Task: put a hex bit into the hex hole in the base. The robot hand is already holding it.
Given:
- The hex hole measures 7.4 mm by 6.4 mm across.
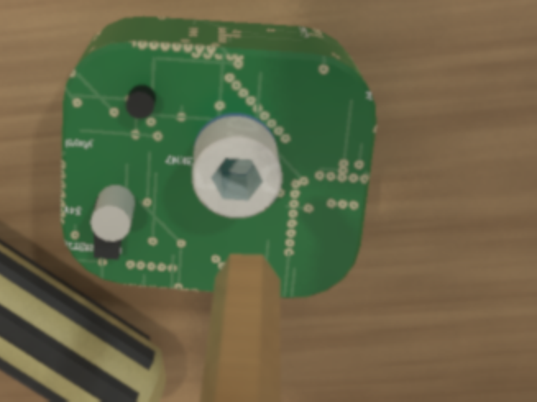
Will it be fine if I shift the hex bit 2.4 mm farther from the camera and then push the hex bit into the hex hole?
Not yet. Swing the hex bit's back end 5.1° right and 2.6° closer to the camera, pivoting on its tip. Turn it 6.5° clockwise, as seen from its back end. Then make that move, and slide it straight in.
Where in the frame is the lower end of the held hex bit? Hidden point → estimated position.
[247, 276]
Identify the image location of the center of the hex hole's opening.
[237, 179]
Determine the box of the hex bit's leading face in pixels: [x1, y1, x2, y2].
[221, 255, 273, 296]
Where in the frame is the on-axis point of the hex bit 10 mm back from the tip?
[243, 347]
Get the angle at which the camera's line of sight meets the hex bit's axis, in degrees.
37.9°
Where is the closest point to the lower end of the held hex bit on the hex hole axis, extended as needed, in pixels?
[244, 296]
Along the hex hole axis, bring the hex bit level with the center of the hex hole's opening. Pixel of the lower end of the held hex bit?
[239, 163]
